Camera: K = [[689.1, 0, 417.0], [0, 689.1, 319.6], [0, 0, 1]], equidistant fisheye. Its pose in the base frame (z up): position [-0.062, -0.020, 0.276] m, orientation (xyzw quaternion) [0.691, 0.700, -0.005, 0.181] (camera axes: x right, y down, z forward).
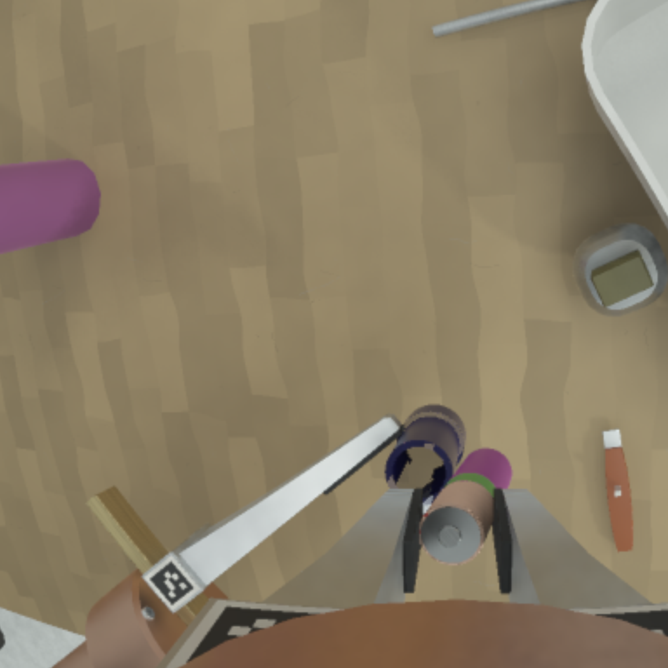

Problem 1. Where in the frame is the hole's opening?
(418, 473)
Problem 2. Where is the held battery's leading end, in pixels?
(486, 472)
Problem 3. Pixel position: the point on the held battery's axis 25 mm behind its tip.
(471, 499)
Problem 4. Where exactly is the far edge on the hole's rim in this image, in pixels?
(413, 498)
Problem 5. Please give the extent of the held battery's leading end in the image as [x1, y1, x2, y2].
[461, 447, 512, 496]
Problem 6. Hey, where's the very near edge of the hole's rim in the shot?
(424, 447)
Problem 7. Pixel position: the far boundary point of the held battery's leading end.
(481, 495)
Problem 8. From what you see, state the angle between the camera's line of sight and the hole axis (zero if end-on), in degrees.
17.2
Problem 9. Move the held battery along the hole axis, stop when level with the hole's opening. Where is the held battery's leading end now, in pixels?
(487, 467)
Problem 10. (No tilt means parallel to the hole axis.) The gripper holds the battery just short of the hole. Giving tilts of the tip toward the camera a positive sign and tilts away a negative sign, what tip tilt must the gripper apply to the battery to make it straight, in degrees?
-1.7°
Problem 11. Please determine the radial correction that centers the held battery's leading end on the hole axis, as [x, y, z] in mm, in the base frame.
[2.1, -19.3, 3.4]
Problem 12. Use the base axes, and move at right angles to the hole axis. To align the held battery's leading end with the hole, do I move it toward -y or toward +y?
-y
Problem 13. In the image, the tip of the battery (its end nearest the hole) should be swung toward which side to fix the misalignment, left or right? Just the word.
left
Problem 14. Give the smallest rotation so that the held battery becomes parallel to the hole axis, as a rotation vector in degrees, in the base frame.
[-8, 0, -2]
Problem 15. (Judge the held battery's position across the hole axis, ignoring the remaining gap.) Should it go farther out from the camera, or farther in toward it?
Farther out from the camera, 6.2 mm.
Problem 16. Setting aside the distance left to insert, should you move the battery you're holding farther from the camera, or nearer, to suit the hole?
Farther
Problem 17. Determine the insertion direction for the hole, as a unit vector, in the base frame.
[0.19, -0.15, -0.97]
